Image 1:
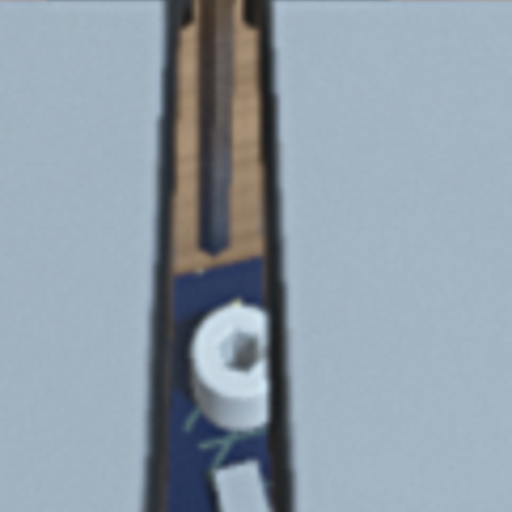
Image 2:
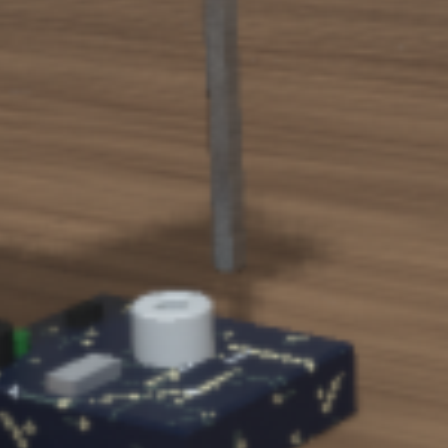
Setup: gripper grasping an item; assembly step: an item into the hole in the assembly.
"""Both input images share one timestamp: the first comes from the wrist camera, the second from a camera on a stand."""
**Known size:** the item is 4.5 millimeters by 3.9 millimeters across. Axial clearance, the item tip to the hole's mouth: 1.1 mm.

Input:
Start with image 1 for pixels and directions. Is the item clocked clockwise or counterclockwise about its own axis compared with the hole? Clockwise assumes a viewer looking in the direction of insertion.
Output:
Clockwise
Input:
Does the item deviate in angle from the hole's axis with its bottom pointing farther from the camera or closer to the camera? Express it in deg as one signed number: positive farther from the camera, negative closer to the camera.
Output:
-0.1
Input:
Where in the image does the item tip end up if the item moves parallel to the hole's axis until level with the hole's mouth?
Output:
[213, 247]
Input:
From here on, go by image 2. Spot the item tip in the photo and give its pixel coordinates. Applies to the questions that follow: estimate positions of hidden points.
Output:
[230, 267]
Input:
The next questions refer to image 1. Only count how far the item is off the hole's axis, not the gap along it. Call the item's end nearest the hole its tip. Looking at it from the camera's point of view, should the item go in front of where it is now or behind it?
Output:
front
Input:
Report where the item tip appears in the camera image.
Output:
[213, 241]
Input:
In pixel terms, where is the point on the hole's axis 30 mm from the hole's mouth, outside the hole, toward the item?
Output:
[242, 166]
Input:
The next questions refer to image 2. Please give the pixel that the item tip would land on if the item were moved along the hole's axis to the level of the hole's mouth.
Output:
[230, 276]
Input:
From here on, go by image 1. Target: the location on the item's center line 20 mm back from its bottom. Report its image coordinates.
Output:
[214, 124]
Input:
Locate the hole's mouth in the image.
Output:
[239, 348]
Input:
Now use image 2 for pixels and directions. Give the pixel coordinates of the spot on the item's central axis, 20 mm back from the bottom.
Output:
[224, 116]
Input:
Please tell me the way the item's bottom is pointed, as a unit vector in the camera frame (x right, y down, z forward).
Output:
[0.04, 0.99, 0.13]
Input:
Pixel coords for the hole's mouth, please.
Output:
[171, 303]
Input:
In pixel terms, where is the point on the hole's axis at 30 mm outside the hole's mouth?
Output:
[159, 67]
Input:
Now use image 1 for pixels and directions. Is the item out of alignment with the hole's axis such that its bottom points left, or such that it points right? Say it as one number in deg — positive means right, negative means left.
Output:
-0.6
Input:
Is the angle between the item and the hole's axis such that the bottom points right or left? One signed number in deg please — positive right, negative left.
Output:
-0.6
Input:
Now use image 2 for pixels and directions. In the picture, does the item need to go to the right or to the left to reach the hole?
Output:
It needs to go to the left.
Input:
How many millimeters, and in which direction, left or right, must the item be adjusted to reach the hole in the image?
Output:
7.7 mm, left
